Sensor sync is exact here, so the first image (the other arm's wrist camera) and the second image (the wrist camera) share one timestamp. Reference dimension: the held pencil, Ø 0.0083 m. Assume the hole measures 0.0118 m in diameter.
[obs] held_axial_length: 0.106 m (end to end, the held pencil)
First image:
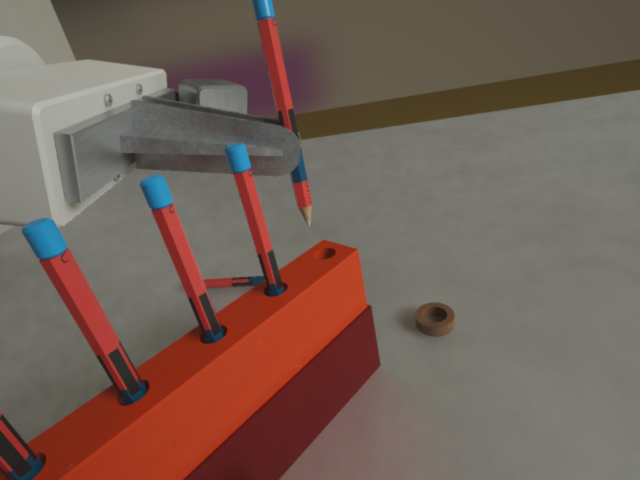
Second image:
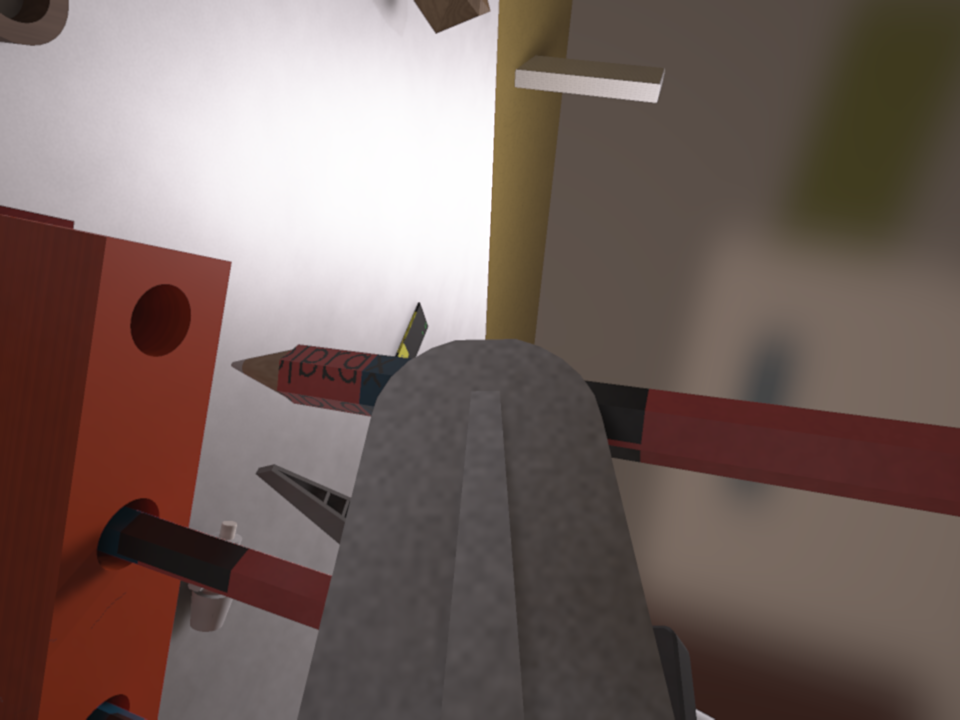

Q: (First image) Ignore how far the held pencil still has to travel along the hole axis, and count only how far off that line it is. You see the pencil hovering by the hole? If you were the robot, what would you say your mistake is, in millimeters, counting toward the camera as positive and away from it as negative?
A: -1.1 mm

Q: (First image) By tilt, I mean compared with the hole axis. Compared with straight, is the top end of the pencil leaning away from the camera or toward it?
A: Away

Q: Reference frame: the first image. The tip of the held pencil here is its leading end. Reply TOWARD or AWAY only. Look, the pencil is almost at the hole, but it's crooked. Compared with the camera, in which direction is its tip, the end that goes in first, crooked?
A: TOWARD

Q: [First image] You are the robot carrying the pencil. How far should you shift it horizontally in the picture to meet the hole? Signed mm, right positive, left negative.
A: +5.1 mm

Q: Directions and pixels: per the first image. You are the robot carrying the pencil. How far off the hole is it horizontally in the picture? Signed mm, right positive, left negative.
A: -5.1 mm

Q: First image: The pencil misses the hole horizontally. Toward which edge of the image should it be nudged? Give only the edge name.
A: right
